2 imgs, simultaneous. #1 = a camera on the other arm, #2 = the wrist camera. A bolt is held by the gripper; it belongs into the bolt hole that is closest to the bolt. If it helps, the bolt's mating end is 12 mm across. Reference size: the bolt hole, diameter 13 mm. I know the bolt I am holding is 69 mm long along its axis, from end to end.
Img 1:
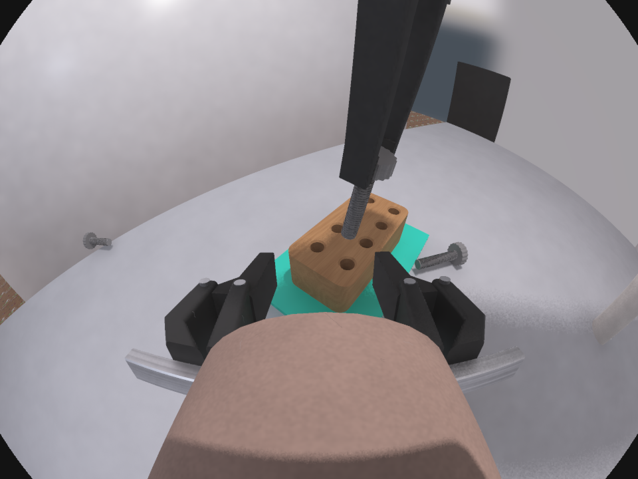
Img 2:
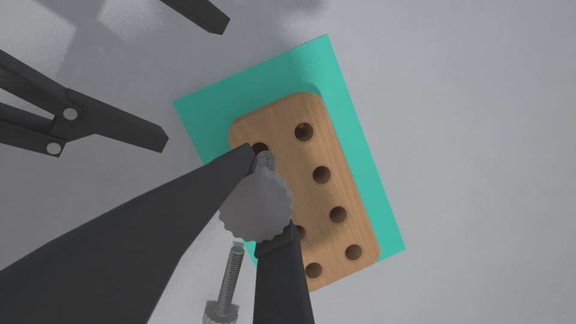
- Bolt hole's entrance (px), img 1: [347, 263]
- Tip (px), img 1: [348, 234]
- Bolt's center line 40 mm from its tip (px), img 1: [361, 191]
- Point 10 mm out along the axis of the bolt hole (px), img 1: [348, 255]
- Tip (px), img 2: [266, 160]
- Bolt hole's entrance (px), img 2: [259, 152]
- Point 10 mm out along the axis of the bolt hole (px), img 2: [260, 155]
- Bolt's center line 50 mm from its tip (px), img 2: [258, 191]
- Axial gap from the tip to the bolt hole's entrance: 31.7 mm
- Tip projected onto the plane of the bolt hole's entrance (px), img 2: [263, 150]
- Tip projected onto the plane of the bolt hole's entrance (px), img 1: [344, 261]
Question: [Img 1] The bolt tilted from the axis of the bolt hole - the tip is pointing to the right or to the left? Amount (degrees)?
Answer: Left, 7°
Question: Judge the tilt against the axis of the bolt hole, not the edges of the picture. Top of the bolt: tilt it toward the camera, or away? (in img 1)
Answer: Away
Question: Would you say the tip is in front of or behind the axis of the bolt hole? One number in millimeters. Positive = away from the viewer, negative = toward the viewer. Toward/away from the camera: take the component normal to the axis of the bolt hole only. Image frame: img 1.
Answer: 1.0
